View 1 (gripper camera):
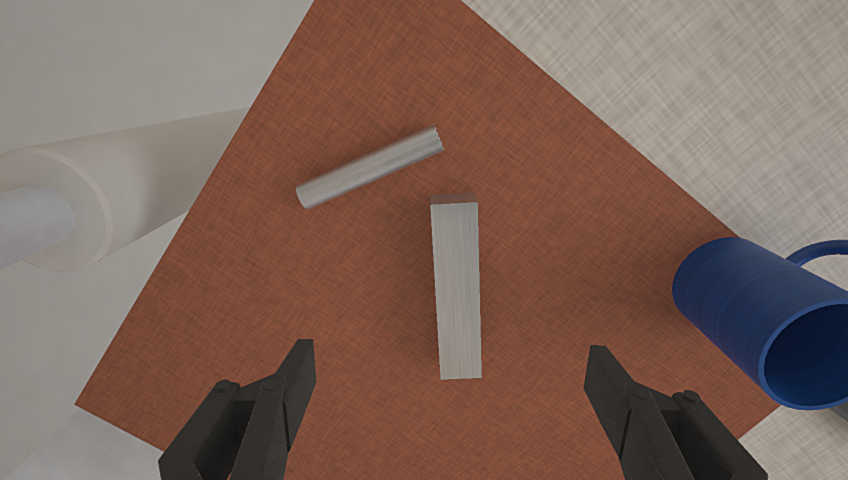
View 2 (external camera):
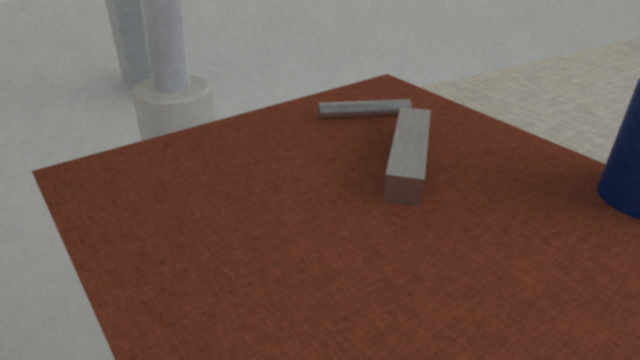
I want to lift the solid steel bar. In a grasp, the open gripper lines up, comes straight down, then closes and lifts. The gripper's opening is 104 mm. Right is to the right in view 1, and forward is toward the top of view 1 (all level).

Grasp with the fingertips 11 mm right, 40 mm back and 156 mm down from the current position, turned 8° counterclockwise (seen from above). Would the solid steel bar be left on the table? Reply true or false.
false
